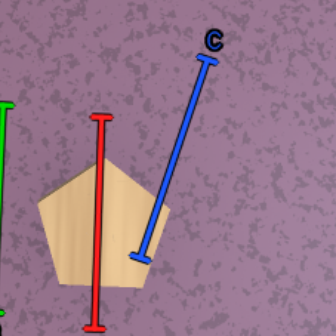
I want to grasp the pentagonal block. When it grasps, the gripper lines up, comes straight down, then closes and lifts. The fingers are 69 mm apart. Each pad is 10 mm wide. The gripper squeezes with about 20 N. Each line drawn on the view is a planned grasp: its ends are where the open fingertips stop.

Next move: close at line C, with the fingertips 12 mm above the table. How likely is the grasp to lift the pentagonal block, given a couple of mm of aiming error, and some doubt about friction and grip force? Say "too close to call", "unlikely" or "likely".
unlikely
